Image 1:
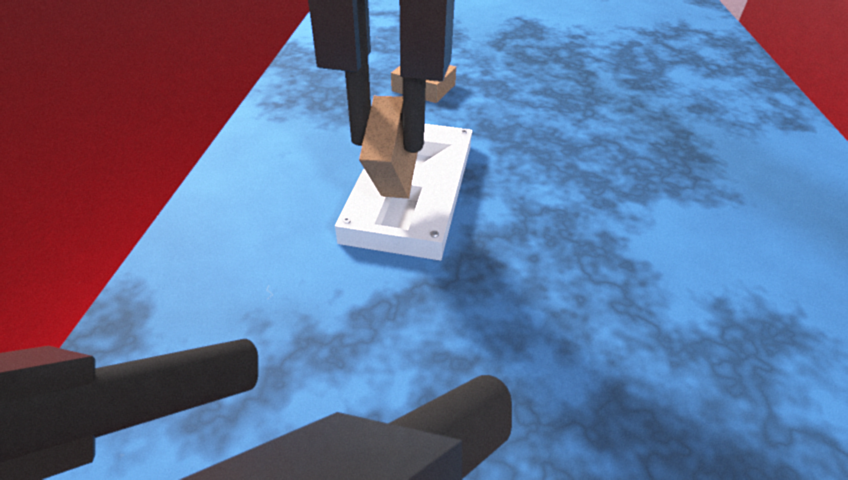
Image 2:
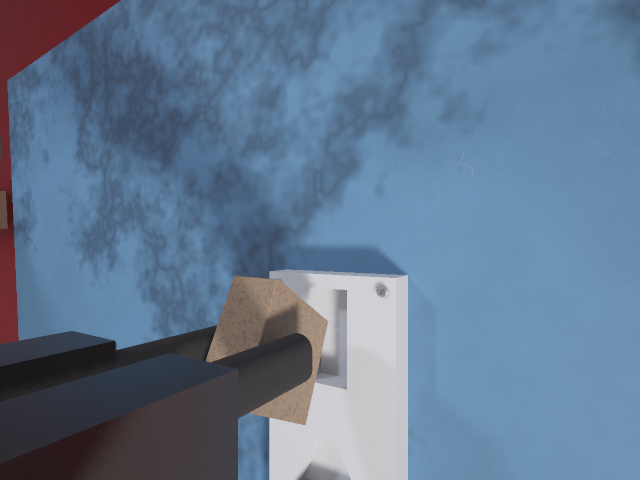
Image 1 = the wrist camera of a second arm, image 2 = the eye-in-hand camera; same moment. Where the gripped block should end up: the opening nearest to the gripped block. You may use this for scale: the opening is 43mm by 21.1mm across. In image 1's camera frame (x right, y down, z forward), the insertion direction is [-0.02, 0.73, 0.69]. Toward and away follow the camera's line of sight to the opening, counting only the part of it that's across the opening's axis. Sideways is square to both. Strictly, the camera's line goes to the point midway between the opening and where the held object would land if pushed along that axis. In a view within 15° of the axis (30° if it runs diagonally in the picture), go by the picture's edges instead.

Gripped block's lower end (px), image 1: (401, 168)
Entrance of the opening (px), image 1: (399, 204)
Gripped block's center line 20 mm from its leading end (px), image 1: (393, 151)
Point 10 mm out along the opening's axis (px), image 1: (399, 192)
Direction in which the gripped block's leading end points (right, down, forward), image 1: [0.18, 0.34, 0.92]
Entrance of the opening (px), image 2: (326, 336)
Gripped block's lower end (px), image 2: (298, 367)
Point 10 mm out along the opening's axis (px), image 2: (314, 341)
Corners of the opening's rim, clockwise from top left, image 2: (306, 286), (347, 290), (347, 389), (306, 380)
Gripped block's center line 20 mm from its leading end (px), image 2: (274, 355)
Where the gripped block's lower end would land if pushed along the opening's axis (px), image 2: (326, 353)
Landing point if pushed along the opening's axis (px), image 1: (401, 197)

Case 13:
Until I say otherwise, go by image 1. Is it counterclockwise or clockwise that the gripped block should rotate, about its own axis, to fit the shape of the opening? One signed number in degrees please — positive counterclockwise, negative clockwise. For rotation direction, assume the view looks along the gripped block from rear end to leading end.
0

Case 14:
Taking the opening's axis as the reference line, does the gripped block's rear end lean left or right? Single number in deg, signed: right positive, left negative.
-12

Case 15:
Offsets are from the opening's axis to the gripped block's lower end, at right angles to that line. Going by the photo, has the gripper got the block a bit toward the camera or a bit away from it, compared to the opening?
A bit away from the camera, 7.2 mm.

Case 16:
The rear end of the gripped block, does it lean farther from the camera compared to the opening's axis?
No

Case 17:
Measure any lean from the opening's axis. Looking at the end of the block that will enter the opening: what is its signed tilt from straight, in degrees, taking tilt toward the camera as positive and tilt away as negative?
-26°
